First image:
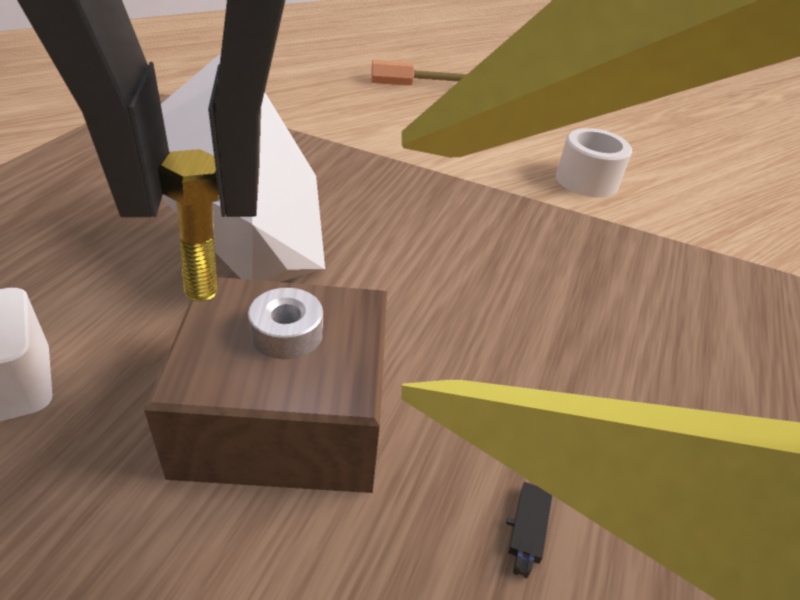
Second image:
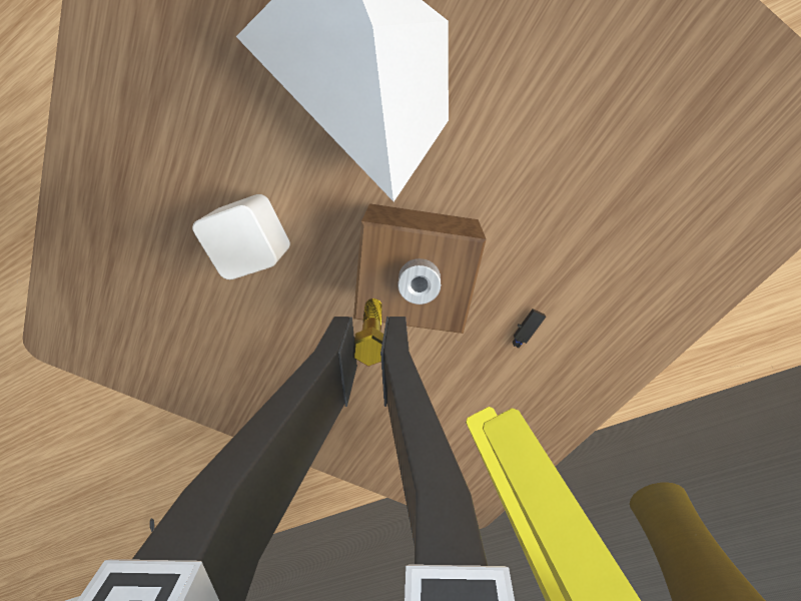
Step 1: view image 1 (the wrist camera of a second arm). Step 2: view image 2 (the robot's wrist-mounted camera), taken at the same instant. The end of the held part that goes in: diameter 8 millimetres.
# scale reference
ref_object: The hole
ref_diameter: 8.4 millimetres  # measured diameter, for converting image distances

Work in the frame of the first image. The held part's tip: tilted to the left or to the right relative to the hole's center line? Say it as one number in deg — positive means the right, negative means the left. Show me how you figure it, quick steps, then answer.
Tip at (200, 291)
30 mm back along its center line: (193, 187)
If it were straight, that would be at (182, 188)
The difference has a component of 11.0 px to the right
At about 4.78 px/mm, that's 11.0 / 4.78 = 2.3 mm
Its rear end leans asin(2.3 / 30) = 4° that way, so its tip points to the left
=> -4
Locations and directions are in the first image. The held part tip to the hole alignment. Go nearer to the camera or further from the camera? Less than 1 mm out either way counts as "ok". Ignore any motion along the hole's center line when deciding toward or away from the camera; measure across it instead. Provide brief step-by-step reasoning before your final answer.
The first image: tip at (200, 291), hole at (285, 310)
The second image: tip at (373, 305), hole at (419, 285)
Let g be the gap along the axis, d the offset away from the first image's camera, and s the offset to the right in the first image
s ≈ -21.1 mm
In the first image it looks 5.8 mm out along the axis: 0.74 g + 0.67 d + 0.06 s = 5.8
In the second image it looks 9.5 mm out along the axis: 0.44 g - 0.89 d - 0.13 s = 9.5
Solving: g = 11.3 mm, d = -2.0 mm
=> further
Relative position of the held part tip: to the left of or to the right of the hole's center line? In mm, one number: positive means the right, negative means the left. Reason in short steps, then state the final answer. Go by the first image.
Tip at (200, 291), hole at (285, 310)
Gap along the axis ≈ 11.2 mm
Pushed straight in, it lands at (206, 324)
Its miss has a component of 80.4 px to the left
Scale that way ≈ 3.82 px/mm
Offset = 80.4 / 3.82 = 21.0 mm
=> -21.0
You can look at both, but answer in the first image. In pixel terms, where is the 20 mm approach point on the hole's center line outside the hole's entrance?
(282, 252)
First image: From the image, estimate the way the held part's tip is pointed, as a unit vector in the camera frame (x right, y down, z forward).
[-0.16, 0.75, 0.64]
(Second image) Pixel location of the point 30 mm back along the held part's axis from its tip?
(370, 342)
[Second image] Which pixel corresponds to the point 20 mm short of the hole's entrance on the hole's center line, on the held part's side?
(418, 306)
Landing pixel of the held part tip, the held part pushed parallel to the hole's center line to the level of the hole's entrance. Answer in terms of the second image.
(376, 294)
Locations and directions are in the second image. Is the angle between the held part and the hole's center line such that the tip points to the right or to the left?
left
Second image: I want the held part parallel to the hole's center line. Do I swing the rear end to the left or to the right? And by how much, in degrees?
left, 4°
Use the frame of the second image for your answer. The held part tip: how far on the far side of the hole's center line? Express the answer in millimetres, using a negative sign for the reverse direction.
7.5
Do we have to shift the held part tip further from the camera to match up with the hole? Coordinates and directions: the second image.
no
